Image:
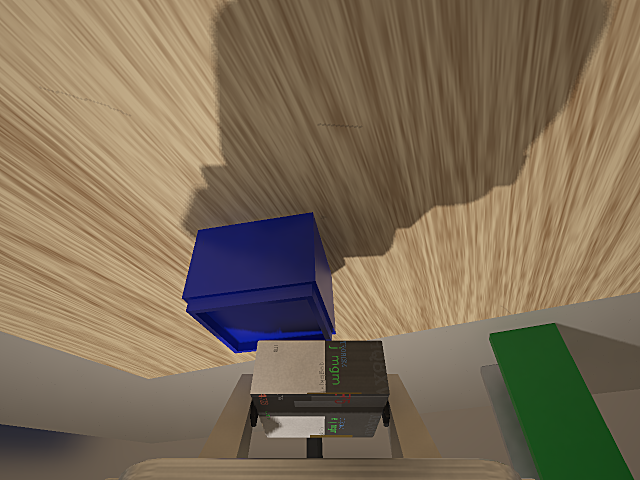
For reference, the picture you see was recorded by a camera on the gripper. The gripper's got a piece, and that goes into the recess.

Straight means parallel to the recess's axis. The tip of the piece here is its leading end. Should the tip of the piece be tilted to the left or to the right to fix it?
The tip should be tilted to the left.
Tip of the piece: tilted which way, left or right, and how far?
2.9° to the right
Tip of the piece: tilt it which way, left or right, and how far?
2.9° to the left
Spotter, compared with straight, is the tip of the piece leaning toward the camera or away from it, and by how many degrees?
Away from the camera, 7.8°
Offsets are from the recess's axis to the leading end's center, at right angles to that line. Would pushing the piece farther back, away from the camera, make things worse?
No
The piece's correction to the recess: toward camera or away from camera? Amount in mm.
Away from camera, 2.1 mm.
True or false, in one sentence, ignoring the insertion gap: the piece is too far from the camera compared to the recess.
False, it is not too far from the camera.
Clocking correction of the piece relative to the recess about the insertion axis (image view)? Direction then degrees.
CCW 10.5 deg
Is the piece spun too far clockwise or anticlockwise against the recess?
clockwise
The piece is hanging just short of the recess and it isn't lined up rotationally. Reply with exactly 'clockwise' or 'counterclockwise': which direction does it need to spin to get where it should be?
counterclockwise
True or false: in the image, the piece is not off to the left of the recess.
True
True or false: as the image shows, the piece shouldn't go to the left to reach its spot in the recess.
False
